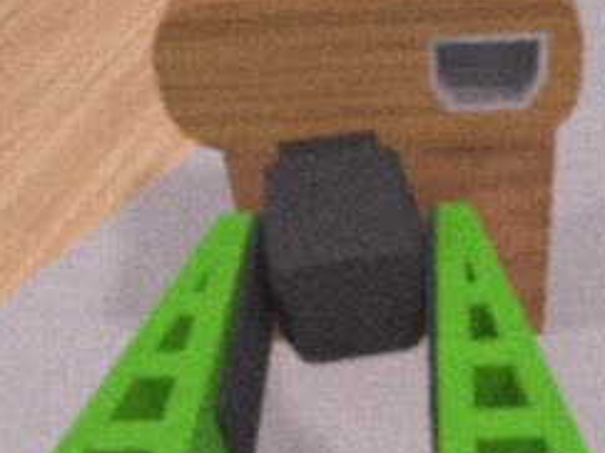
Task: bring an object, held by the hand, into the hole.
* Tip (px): [329, 166]
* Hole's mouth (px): [487, 73]
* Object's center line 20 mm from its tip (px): [342, 231]
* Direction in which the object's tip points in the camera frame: [-0.16, -0.45, 0.88]
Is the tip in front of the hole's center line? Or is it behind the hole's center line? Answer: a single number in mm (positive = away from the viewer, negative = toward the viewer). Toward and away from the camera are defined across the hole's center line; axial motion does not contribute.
+12.3
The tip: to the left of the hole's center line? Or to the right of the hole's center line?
Left
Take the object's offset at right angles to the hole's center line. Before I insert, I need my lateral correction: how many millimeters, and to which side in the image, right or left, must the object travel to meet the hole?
21.1 mm, right
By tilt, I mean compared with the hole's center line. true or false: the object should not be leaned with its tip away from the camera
true
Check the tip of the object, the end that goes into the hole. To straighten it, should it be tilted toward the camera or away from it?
Toward the camera
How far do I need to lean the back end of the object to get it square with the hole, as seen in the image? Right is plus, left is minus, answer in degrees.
-9°
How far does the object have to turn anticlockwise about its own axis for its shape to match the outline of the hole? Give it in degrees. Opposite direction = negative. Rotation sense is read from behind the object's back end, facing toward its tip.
-1
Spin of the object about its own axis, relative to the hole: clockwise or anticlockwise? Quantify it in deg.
Anticlockwise, 1°
